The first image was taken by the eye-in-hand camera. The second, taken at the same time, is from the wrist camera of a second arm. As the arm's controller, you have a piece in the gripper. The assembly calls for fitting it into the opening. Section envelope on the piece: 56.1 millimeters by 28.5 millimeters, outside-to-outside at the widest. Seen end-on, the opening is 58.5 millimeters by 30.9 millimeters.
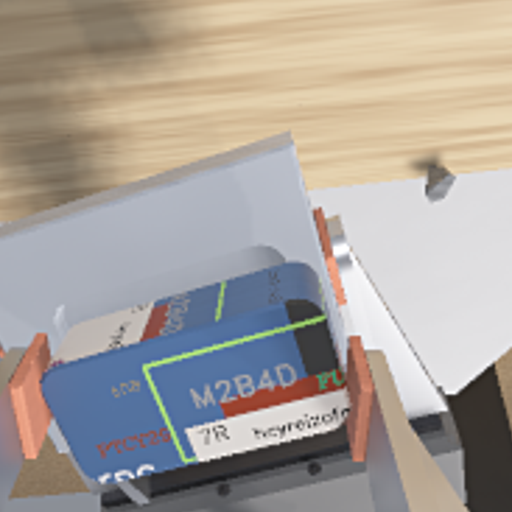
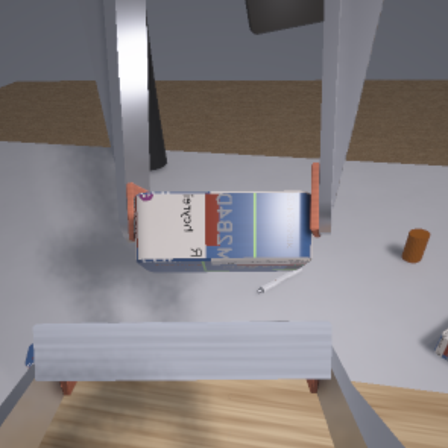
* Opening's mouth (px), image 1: [181, 331]
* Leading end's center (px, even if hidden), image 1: [203, 351]
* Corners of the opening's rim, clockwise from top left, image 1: [45, 308], [279, 237], [315, 354], [97, 412]
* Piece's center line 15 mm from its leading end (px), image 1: [197, 385]
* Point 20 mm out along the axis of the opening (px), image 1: [171, 370]
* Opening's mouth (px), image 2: [200, 322]
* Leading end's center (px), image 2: [223, 267]
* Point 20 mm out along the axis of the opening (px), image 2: [199, 262]
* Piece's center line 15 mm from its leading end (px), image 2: [223, 222]
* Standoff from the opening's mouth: 19 mm
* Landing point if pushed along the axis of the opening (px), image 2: [224, 321]
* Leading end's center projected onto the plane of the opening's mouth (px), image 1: [210, 315]
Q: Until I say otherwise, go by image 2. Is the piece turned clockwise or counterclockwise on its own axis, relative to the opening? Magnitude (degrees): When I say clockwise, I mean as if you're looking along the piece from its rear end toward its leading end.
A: 0 degrees
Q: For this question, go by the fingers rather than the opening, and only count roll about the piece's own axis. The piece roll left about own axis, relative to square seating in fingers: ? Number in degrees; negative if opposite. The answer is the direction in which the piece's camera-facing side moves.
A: -18
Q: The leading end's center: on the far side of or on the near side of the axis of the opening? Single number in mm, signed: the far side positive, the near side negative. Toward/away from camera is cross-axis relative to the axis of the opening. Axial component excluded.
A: 2
